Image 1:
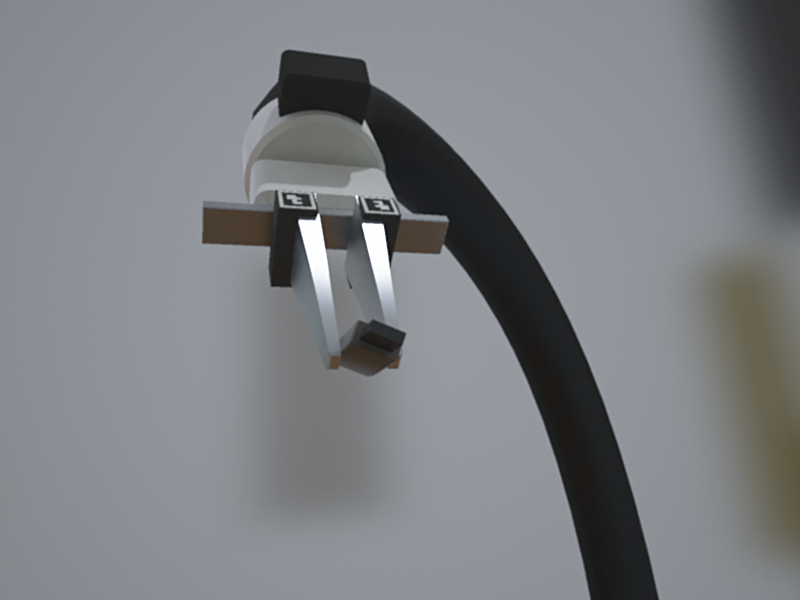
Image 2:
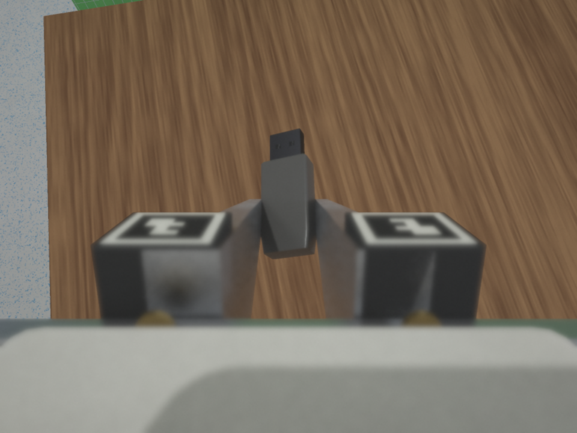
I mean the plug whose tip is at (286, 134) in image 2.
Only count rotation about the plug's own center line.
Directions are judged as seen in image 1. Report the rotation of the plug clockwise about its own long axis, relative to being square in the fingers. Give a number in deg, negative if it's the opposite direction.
22
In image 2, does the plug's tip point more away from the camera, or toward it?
Away
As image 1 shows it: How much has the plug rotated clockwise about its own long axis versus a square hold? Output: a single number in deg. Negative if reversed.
22
